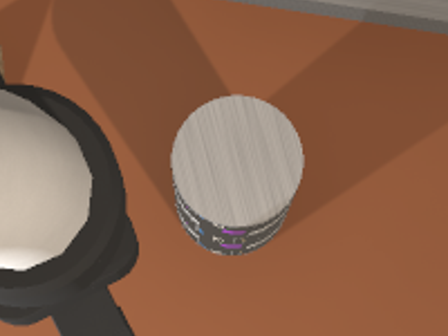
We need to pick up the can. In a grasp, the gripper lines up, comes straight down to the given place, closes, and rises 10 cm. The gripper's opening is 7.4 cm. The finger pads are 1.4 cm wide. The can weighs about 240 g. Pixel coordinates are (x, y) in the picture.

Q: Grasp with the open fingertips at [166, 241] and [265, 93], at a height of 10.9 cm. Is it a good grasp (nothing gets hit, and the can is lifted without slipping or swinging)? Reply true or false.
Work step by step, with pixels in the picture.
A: Way in: clear.
The fingers overlap it by 2.5 cm from their tips.
Width at the pads: 5.2 cm
Once gripped, the pads press on it about 5° from head-on.
Weight: about 240 g
Center of mass: [234, 182], 0.7 cm horizontally from the middle of where it's gripped
The pads can hold that.
Answer: true
